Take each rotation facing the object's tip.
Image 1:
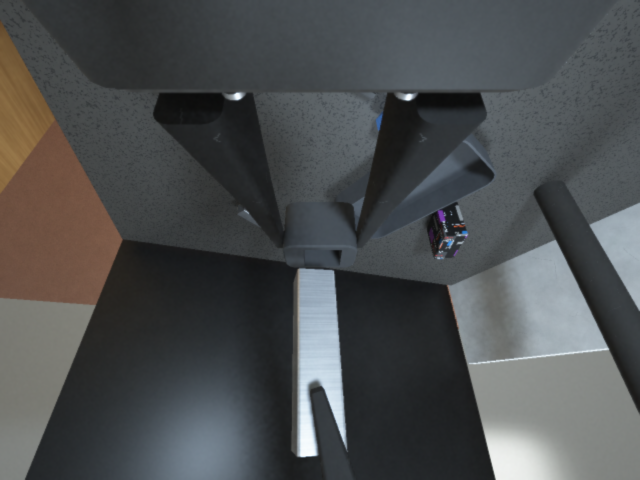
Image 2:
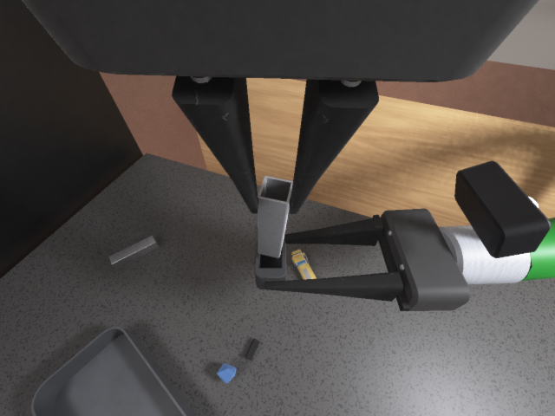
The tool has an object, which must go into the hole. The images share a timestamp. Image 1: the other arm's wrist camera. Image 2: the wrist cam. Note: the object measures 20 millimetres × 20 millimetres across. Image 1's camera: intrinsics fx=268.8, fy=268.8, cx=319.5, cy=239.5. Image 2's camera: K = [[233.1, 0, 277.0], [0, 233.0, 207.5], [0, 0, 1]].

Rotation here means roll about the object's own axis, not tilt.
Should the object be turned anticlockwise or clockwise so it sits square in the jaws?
clockwise
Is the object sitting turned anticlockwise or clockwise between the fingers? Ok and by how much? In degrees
anticlockwise, 12 degrees
